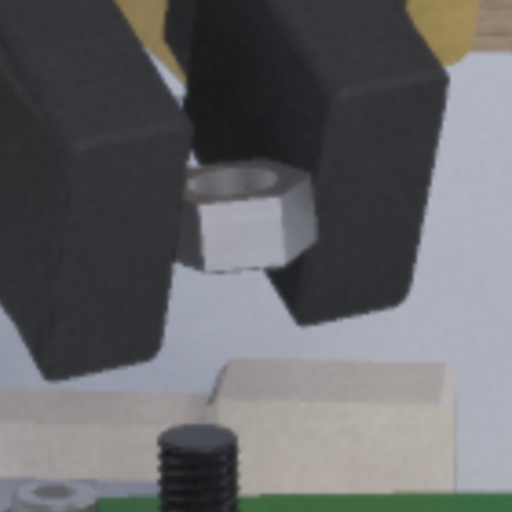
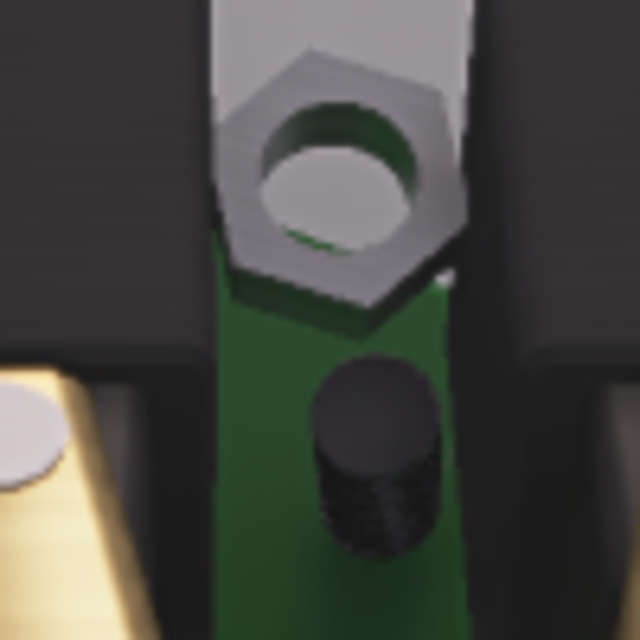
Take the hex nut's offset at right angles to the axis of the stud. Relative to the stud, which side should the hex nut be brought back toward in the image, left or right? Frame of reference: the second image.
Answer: Right
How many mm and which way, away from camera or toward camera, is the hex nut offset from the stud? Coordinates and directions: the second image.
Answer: 4 mm away from the camera.
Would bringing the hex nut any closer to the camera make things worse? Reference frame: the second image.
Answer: No
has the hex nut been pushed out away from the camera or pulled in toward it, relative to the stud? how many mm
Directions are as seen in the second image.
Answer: pushed out away from the camera, 4 mm
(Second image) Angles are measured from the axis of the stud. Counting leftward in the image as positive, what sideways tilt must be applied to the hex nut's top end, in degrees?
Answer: 4°
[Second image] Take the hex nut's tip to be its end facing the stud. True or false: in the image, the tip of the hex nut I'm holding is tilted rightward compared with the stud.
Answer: False
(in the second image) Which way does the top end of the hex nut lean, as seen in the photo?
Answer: Right
